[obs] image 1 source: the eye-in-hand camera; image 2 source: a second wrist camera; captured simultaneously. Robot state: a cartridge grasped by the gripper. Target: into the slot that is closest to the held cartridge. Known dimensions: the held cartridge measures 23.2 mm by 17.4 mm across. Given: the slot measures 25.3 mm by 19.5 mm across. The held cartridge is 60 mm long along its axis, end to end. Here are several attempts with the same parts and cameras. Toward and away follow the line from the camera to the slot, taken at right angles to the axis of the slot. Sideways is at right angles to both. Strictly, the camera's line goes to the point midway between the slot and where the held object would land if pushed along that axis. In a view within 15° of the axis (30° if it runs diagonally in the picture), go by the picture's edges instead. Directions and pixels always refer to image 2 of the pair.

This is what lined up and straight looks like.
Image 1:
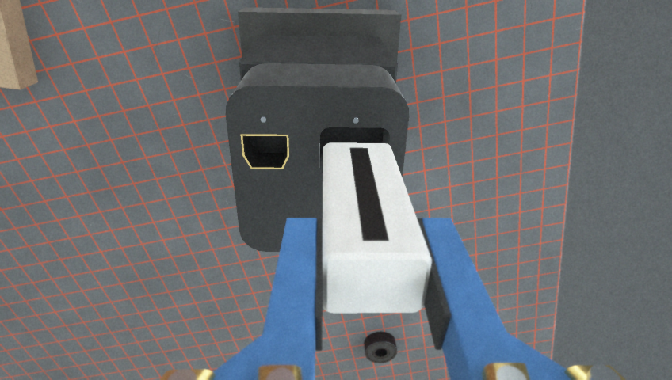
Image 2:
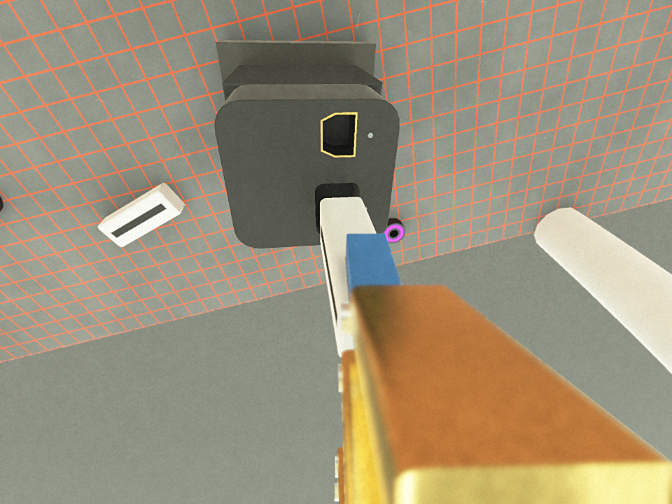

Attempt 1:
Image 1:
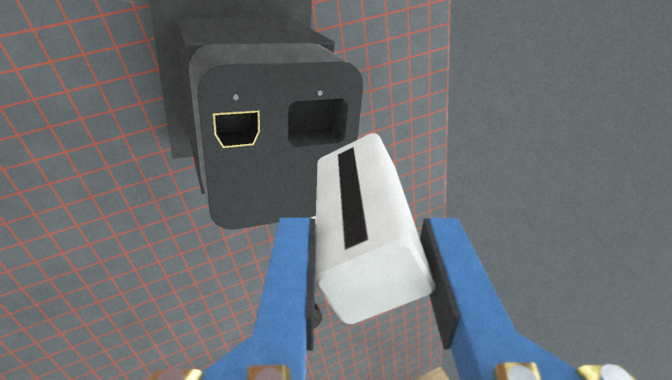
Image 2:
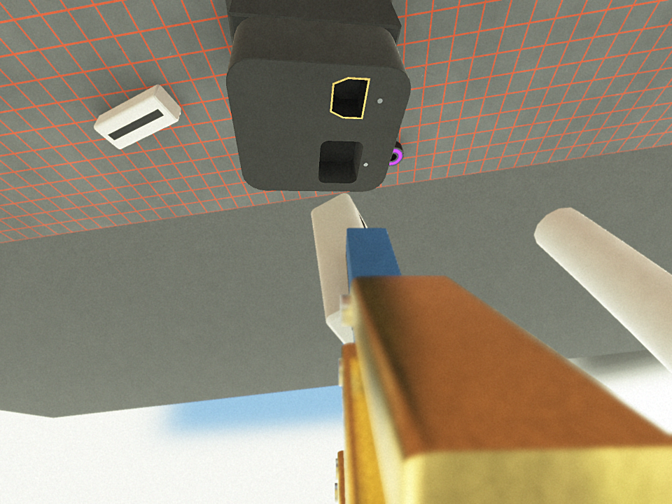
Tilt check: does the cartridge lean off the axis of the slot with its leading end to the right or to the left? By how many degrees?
5 degrees left
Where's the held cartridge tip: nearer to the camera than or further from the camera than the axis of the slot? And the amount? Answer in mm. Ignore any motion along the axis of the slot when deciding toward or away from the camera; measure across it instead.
1.4 mm further
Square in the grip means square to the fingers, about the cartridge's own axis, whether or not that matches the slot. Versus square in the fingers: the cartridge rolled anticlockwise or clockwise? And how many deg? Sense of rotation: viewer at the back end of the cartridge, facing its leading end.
29 degrees anticlockwise
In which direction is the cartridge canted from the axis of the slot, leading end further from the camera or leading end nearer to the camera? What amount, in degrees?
20 degrees further
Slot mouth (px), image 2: x=339, y=163

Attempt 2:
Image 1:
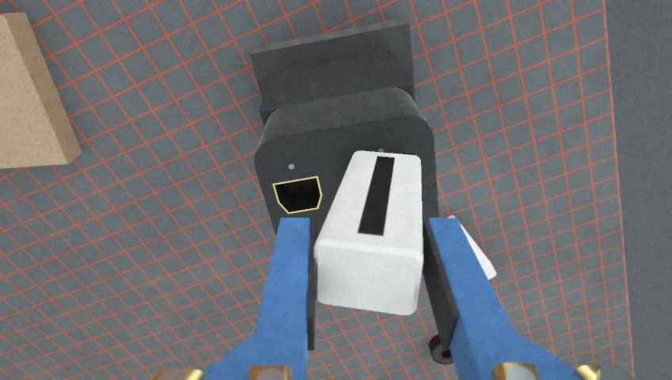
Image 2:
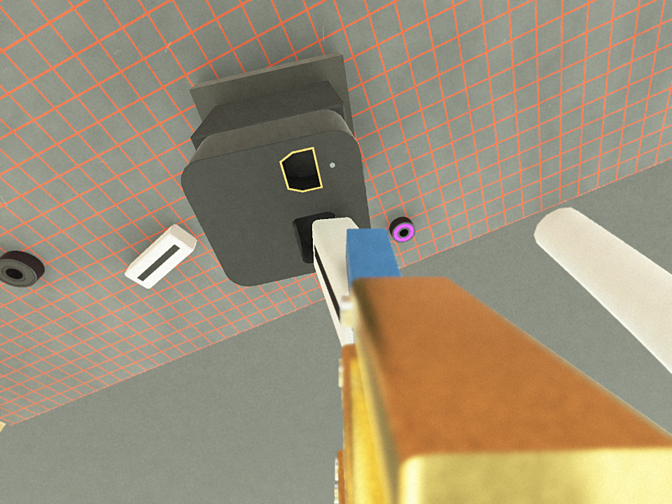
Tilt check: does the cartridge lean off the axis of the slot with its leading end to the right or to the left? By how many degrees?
6 degrees left
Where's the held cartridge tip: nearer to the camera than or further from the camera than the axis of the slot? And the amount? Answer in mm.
0.4 mm nearer
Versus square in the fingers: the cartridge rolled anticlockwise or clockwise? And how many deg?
0 degrees
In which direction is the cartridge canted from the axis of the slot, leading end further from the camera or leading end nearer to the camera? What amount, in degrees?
11 degrees further
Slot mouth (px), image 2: x=318, y=238

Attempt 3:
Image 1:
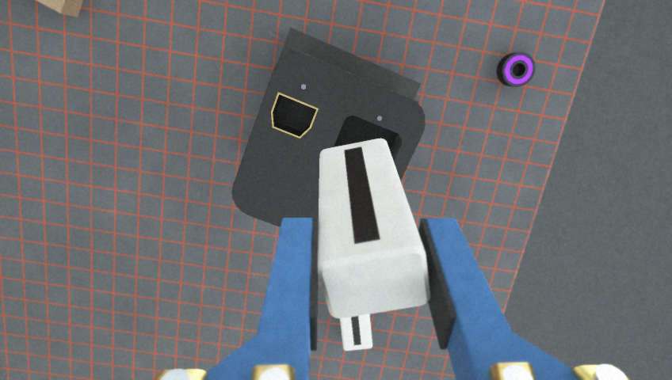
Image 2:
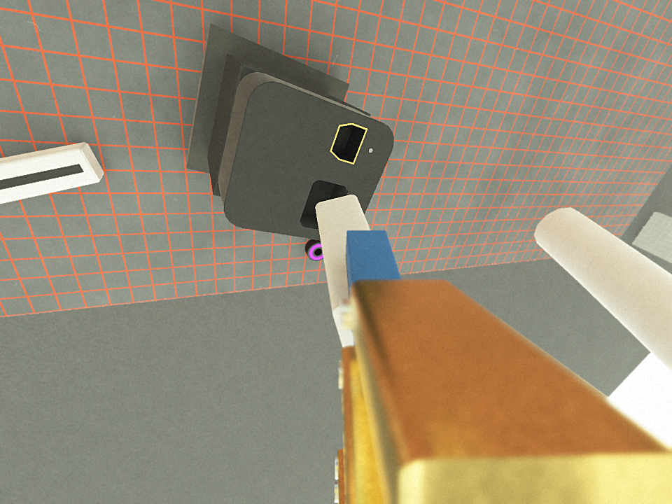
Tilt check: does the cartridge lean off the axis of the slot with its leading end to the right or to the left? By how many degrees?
12 degrees right
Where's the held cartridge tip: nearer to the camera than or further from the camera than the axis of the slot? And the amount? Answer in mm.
5.8 mm nearer
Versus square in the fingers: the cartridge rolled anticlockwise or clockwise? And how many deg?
12 degrees anticlockwise
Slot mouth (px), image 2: x=323, y=206

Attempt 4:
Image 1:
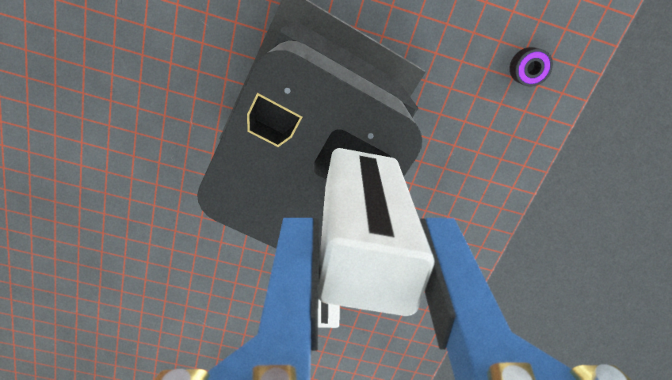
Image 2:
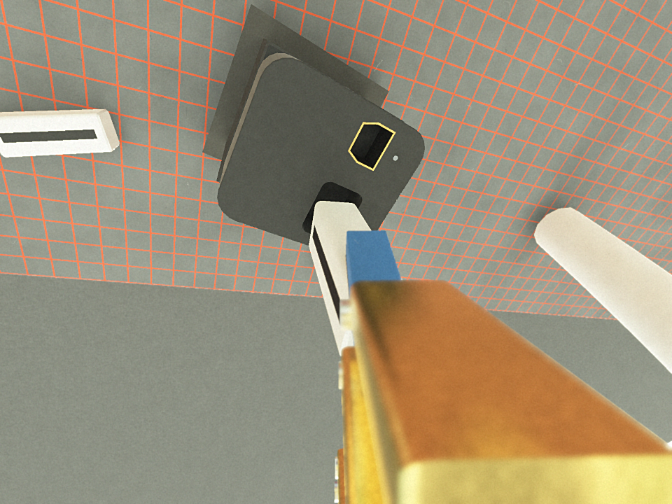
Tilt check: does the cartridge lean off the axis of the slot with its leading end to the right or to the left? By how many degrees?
1 degree left
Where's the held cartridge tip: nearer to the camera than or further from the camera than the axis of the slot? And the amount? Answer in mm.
2.2 mm further
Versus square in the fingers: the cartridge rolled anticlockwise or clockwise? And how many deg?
10 degrees clockwise
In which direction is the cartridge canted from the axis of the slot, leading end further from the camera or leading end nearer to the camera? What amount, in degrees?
0 degrees
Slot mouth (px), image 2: x=332, y=213
